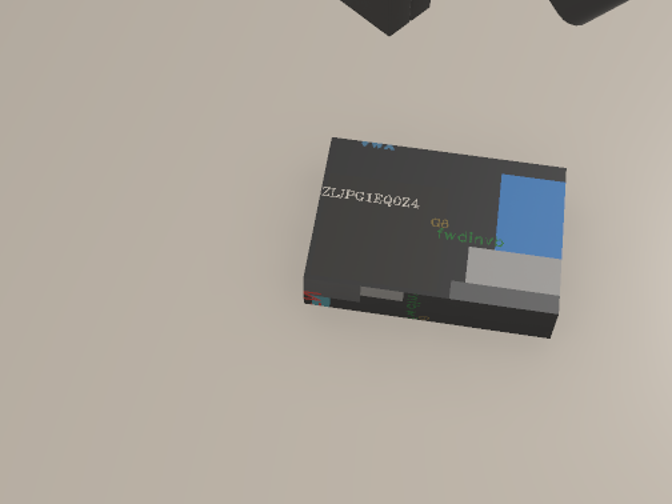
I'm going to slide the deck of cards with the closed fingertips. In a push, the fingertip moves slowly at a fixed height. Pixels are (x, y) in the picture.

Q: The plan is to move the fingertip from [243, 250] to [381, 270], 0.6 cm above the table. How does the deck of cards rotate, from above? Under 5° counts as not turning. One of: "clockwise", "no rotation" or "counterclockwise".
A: counterclockwise
